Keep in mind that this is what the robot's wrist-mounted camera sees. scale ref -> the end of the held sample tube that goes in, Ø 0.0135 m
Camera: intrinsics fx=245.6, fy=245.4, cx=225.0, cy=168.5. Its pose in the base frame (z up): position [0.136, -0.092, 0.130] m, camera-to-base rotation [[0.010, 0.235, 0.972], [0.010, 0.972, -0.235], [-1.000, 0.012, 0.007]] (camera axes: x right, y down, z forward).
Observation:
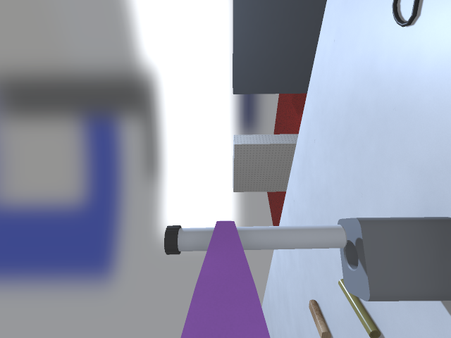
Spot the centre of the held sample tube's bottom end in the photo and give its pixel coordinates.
(342, 236)

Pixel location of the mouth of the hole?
(350, 255)

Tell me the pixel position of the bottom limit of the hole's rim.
(352, 269)

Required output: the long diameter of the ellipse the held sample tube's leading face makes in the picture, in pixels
21 px

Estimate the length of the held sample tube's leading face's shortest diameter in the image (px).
9 px

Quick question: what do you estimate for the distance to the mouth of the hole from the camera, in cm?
17.7 cm

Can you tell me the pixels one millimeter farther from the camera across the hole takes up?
0.8

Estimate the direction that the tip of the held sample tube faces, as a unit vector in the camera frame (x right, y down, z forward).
[1.00, -0.03, -0.02]

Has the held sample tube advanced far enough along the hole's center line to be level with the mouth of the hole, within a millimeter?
no

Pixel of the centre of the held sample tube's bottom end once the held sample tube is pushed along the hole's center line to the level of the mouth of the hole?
(353, 236)

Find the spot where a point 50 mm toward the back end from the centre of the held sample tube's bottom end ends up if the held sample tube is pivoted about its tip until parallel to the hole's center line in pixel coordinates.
(258, 237)

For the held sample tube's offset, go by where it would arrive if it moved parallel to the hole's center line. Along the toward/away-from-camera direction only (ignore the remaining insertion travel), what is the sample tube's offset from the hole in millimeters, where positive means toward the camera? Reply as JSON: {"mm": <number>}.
{"mm": 8.0}

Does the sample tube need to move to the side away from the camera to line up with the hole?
Yes

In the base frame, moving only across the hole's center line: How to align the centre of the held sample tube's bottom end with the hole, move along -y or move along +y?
+y

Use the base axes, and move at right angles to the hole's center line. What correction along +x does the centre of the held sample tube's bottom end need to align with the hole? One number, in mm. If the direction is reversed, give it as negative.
7.2

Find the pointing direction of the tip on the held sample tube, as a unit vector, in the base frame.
[-0.01, -0.01, -1.00]

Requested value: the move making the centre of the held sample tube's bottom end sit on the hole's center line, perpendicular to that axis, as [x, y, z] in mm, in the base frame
[7.2, 11.5, 0.0]

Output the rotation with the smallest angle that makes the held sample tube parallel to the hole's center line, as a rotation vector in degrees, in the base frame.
[1, -1, 0]

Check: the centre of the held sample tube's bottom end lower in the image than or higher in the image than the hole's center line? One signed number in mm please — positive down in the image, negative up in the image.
-11.0

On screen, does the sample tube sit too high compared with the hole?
Yes
